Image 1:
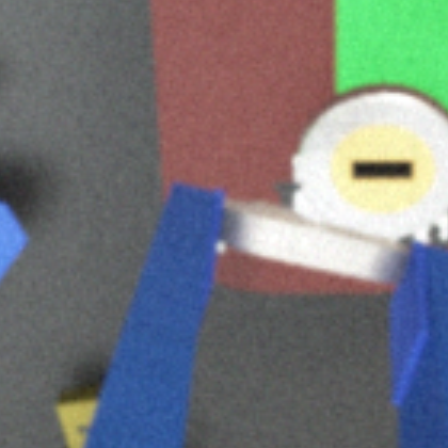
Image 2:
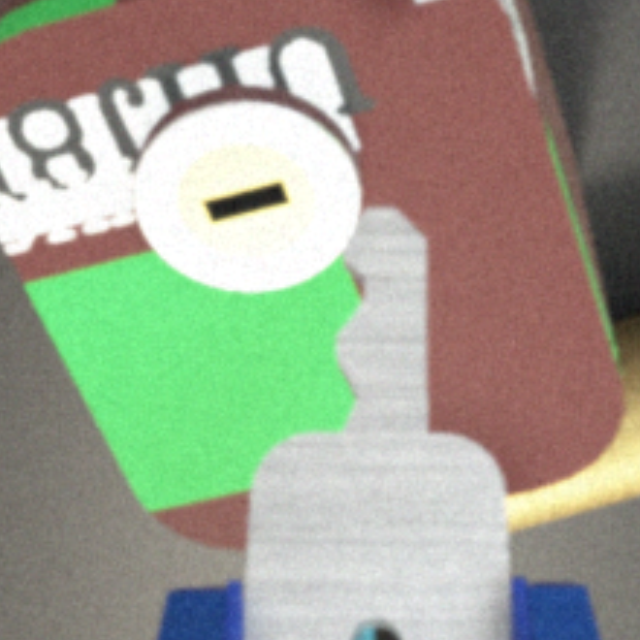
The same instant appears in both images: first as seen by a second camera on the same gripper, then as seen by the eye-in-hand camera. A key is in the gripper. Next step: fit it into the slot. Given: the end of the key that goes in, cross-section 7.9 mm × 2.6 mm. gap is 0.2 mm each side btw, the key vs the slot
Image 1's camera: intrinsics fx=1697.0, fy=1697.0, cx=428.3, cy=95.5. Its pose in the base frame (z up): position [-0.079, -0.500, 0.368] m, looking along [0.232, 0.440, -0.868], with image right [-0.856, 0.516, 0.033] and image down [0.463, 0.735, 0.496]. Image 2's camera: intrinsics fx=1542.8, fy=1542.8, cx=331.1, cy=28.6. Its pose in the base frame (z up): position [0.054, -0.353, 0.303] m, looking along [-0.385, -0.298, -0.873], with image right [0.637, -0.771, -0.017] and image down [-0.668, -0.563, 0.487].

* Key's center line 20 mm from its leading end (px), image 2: [379, 437]
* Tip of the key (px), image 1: [273, 215]
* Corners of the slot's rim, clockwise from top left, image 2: [200, 200], [282, 178], [292, 203], [211, 224]

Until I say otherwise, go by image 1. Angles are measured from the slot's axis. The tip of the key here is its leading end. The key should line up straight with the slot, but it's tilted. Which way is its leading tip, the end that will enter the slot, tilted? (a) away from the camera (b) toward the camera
a

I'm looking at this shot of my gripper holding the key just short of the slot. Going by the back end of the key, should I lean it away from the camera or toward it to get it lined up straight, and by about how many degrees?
Away from the camera, 29°
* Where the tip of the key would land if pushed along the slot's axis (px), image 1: [276, 177]
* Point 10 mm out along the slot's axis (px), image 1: [383, 213]

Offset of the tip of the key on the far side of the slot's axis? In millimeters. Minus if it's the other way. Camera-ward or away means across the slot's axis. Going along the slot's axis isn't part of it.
1.6

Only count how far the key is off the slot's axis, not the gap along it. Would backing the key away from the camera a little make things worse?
Yes
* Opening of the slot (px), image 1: [382, 170]
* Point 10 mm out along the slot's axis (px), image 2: [239, 266]
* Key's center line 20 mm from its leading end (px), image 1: [293, 230]
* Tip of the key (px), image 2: [381, 213]

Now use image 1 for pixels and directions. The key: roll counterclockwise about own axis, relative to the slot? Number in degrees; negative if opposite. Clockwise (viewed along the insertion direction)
-16

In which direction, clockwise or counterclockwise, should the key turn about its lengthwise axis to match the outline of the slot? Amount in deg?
16° counterclockwise
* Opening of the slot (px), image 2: [246, 201]

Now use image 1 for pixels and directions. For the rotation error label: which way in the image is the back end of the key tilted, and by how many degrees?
Right, 9°

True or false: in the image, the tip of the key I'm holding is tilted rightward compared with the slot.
False

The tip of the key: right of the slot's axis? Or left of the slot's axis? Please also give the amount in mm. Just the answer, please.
13.7 mm left
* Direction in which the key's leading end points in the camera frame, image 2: [0.03, -0.86, 0.51]
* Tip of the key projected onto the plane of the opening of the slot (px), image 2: [380, 157]

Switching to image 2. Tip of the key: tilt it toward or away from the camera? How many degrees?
Away, 30°

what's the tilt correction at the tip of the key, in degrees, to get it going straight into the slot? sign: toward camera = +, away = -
-30°

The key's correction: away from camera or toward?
Away from the camera.

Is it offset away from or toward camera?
Toward
